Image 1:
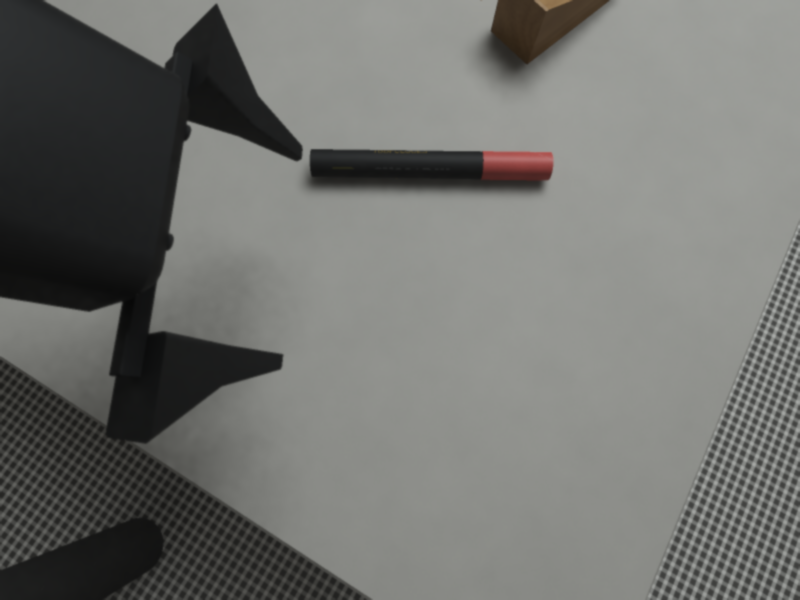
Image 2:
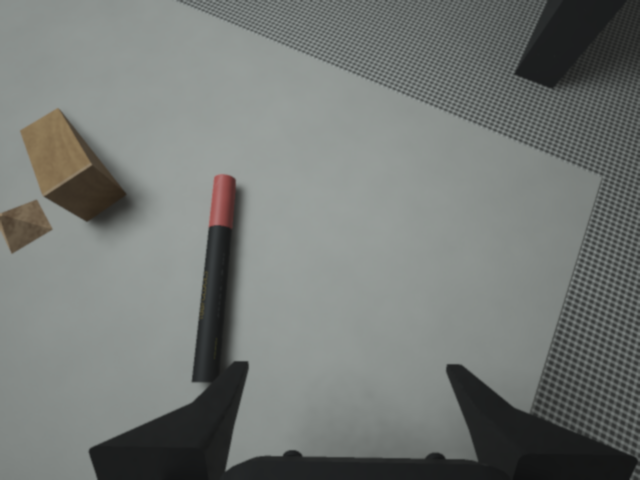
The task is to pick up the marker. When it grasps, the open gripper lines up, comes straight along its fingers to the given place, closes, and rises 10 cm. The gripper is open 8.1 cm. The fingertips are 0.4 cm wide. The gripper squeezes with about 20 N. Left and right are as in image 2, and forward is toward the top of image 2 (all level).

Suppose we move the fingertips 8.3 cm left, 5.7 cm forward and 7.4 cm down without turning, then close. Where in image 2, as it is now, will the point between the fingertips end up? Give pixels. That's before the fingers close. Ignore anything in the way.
[215, 274]

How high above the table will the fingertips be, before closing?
0.8 cm

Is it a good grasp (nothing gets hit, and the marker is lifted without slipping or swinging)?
Yes
